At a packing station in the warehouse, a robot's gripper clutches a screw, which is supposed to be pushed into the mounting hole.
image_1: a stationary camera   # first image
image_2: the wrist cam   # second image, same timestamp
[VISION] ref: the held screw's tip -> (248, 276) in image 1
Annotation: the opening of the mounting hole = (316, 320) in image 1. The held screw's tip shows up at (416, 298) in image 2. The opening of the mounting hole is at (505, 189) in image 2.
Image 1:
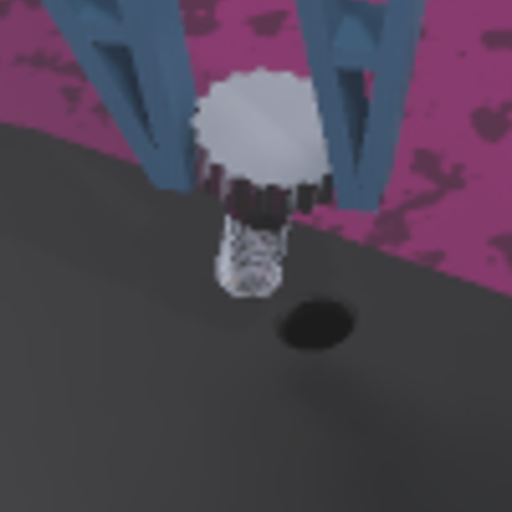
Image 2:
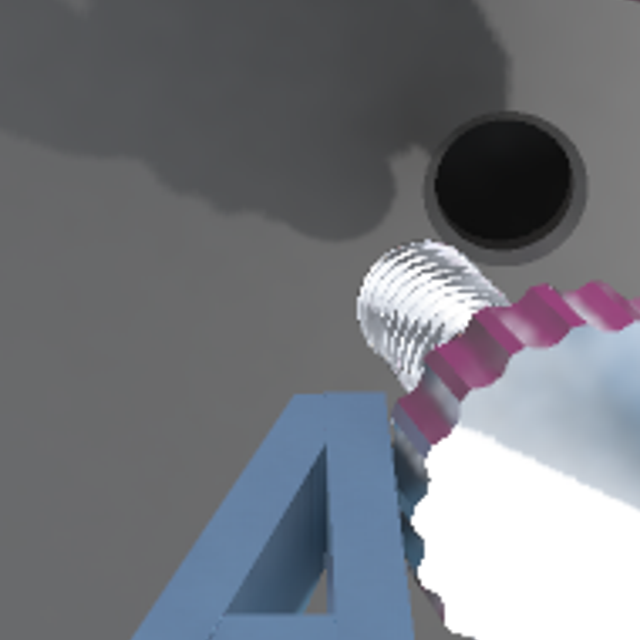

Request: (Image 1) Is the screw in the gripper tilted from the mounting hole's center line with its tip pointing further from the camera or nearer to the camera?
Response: further

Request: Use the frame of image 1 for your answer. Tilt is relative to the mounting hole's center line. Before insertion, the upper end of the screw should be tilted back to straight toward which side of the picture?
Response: Left

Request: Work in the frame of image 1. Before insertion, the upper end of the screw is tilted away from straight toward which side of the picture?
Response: Right

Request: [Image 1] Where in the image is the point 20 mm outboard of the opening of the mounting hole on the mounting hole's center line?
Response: (293, 208)

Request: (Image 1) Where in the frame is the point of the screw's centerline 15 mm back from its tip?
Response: (262, 196)

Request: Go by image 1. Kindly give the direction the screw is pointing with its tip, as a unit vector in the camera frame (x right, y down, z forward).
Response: [-0.23, 0.63, 0.74]

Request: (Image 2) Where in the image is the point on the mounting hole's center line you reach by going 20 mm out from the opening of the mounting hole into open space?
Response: (540, 310)

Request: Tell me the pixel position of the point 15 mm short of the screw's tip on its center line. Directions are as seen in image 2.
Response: (505, 399)

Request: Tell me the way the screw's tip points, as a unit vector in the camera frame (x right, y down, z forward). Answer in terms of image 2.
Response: [-0.27, -0.24, 0.93]

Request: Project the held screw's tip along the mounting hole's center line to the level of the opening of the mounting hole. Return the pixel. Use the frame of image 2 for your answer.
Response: (406, 237)

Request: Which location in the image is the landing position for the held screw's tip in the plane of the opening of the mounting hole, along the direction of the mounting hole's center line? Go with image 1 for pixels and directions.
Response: (260, 333)
